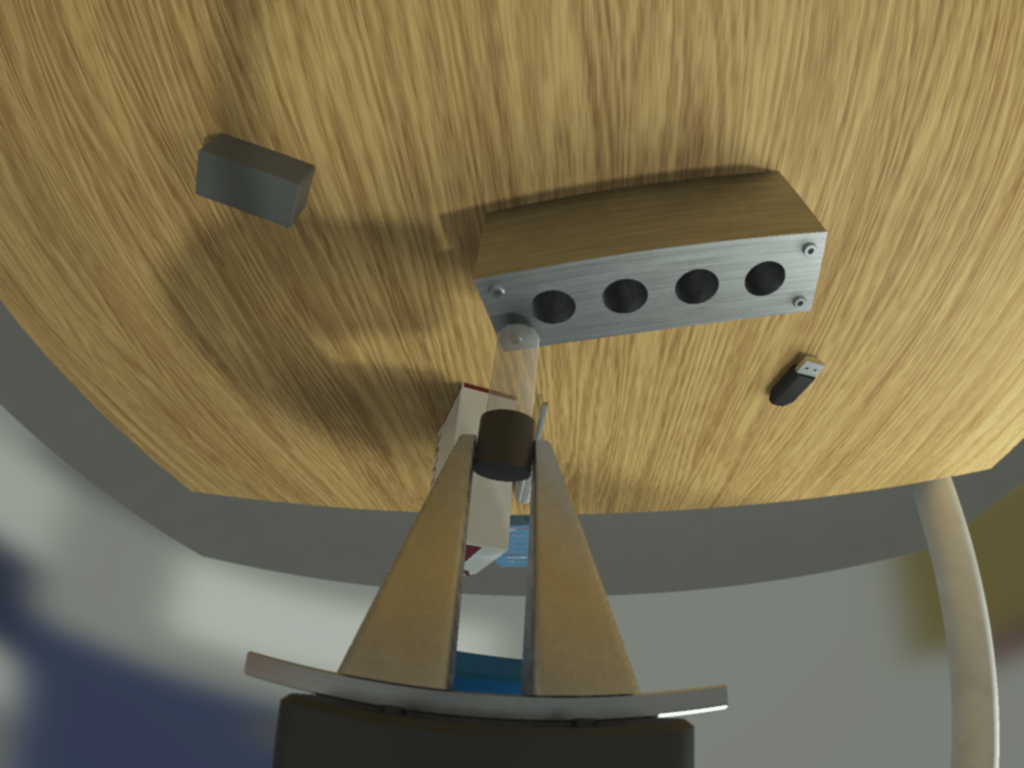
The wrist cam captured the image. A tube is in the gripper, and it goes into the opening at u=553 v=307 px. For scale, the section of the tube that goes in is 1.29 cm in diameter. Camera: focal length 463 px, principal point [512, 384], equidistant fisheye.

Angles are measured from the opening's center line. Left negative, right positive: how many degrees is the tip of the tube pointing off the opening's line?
4°
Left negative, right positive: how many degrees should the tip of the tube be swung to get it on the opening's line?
-4°
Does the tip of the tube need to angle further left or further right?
Further left
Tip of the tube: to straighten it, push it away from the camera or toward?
Away
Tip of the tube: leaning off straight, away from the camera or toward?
Toward
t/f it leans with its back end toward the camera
false
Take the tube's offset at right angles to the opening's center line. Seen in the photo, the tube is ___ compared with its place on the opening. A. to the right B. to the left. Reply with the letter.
B
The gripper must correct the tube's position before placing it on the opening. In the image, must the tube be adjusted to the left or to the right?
To the right
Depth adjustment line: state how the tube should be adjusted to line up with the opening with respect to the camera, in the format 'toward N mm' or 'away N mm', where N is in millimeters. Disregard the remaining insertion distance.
toward 8.6 mm
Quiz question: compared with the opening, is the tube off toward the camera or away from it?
Away from it
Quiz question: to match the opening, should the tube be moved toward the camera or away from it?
Toward it
